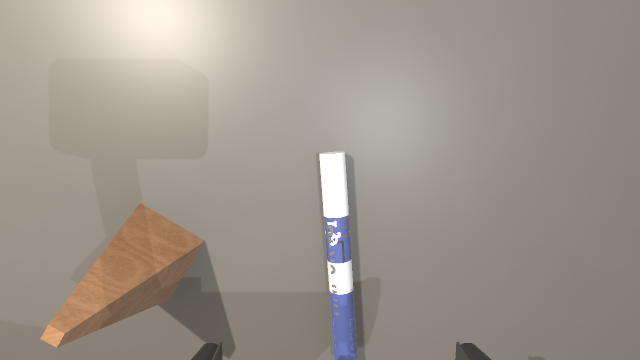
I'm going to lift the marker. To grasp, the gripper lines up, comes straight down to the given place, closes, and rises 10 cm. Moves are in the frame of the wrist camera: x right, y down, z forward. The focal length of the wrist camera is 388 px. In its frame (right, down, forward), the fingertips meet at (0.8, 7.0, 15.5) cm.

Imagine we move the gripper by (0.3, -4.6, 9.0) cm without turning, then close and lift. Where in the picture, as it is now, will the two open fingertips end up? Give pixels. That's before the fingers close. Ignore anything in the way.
(263, 219) and (410, 219)

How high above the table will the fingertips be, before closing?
1.4 cm

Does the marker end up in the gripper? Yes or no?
No

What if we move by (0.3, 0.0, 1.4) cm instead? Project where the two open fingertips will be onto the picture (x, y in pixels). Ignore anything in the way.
(238, 340) and (451, 340)

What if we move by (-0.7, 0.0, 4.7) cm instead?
(231, 315) and (410, 315)

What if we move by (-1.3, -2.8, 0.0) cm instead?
(189, 287) and (422, 287)

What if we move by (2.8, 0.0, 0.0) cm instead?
(293, 356) and (525, 356)

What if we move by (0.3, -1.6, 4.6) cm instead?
(250, 285) and (430, 285)

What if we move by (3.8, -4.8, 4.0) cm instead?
(318, 224) and (503, 225)
